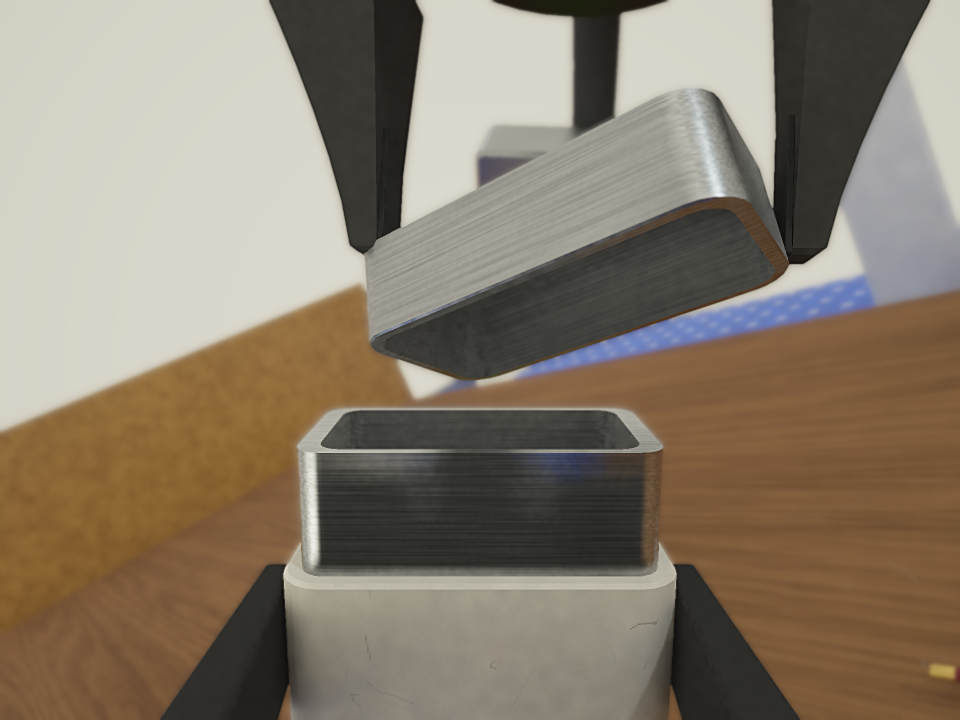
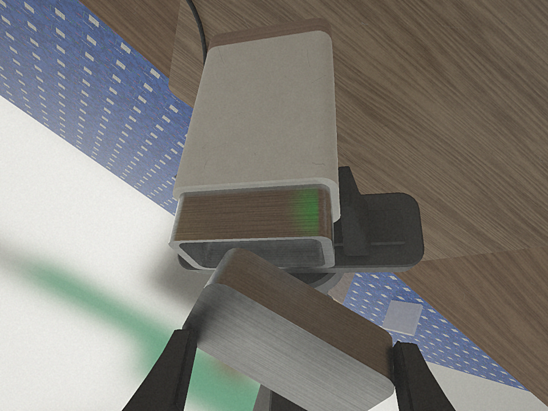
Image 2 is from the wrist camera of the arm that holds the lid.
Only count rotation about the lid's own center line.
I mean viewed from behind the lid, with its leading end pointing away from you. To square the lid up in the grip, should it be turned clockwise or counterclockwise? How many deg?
25.4° counterclockwise

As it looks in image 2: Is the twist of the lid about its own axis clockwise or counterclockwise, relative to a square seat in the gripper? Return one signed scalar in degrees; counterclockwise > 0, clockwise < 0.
-25.4

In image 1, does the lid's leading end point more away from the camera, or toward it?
Toward

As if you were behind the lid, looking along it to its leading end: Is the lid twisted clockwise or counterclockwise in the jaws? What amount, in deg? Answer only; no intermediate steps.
25.4° clockwise

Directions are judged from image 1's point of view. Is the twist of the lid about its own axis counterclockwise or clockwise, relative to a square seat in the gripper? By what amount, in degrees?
25.4° counterclockwise
